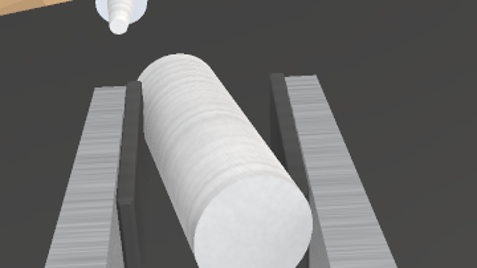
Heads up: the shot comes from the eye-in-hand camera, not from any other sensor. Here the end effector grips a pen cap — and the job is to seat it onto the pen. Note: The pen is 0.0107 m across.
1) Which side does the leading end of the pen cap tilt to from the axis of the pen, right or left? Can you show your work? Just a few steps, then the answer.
Leading end at (175, 95)
30 mm back along its center line: (235, 201)
If it were straight, that would be at (176, 258)
The difference has a component of 55.0 px right
At about 8.2 px/mm, that's 55.0 / 8.2 = 6.7 mm
Its back end leans asin(6.7 / 30) = 13° that way, so its leading end points left
Final answer: left
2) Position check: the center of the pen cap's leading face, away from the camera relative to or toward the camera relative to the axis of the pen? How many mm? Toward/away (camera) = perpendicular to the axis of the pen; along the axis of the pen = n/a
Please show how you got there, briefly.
Leading end at (175, 95), pen at (118, 26)
Gap along the axis ≈ 15.7 mm
Pushed straight on, it lands at (174, 37)
Its miss has a component of 8.0 px away from the camera
Scale that way ≈ 4.69 px/mm
Offset = 8.0 / 4.69 = 1.7 mm
Final answer: away, 1.7 mm
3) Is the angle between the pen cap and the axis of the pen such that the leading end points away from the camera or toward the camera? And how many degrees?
away, 15°
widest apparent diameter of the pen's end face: 18 px
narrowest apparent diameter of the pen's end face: 15 px
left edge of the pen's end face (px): (109, 26)
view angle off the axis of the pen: 35°
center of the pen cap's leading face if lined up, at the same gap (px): (112, 83)
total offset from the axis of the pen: 10.3 mm
